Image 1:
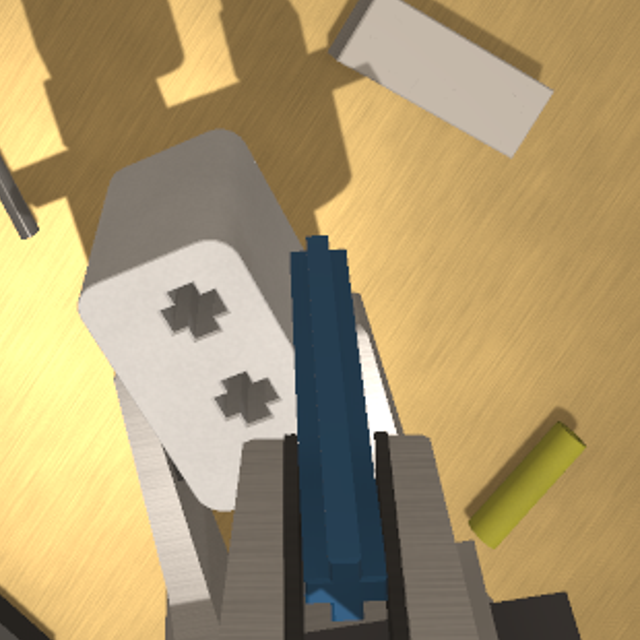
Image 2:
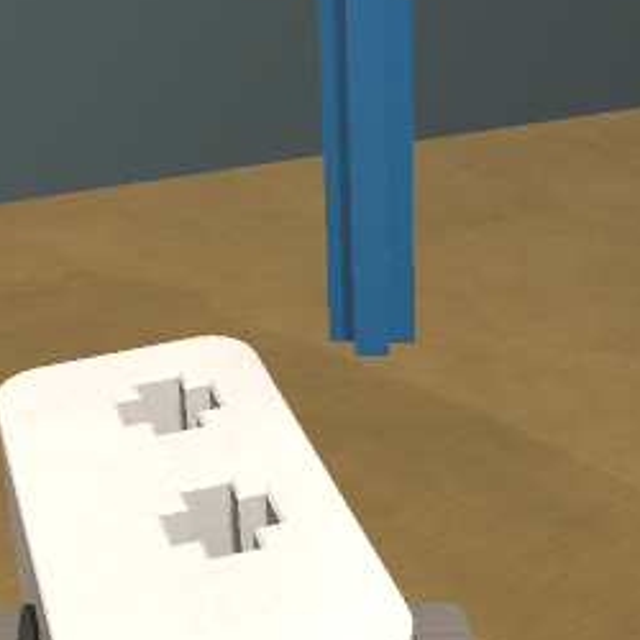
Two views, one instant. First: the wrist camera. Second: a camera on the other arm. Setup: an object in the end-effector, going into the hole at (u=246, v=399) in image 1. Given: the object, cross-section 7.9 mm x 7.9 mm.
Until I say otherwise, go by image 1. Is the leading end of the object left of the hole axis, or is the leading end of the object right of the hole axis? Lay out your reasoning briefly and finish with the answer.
Tip at (318, 258), hole at (246, 399)
Gap along the axis ≈ 1.7 mm
Pushed straight in, it lands at (317, 251)
Its miss has a component of 72.6 px right
Scale that way ≈ 6.87 px/mm
Offset = 72.6 / 6.87 = 10.6 mm
Answer: right
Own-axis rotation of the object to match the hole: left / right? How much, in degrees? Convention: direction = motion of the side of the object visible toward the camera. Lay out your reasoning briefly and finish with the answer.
Across its tip, its midline runs from (290, 260) to (346, 257)
Matched to the hole, that would run from (292, 268) to (343, 248)
So it's rolled about 22° right
Answer: 22° left
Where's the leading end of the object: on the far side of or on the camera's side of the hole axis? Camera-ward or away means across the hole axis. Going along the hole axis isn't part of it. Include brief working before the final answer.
Image 1: tip at (318, 258), hole at (246, 399)
Image 2: tip at (372, 335), hole at (220, 515)
Let g be the gap along the axis, d the offset away from image 1's camera, and s the offset to the right in image 1
s ≈ 10.6 mm
In image 1 it looks -19.2 mm out along the axis: 0.64 g + 0.77 d - 0.04 s = -19.2
In image 2 it looks 15.6 mm out along the axis: 0.79 g - 0.6 d - 0.13 s = 15.6
Solving: g = 1.8 mm, d = -25.9 mm
Answer: camera's side
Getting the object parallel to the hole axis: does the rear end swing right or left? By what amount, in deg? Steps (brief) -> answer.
Tip at (318, 258)
50 mm back along its center line: (341, 534)
If it were straight, that would be at (335, 536)
The difference has a component of 5.9 px right
At about 10.05 px/mm, that's 5.9 / 10.05 = 0.6 mm
Its rear end leans asin(0.6 / 50) = 1° that way, so its tip points left
Answer: 1° left
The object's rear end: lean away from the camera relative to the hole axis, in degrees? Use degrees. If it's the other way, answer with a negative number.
0
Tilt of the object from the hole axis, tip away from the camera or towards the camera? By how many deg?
0°
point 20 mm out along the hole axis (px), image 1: (242, 499)
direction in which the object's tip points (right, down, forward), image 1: [0.03, -0.38, 0.93]
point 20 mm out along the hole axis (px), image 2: (202, 301)
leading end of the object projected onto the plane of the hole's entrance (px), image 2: (372, 351)
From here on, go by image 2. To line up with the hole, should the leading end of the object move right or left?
left
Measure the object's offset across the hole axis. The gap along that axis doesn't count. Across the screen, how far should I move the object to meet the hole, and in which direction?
14.1 mm to the left
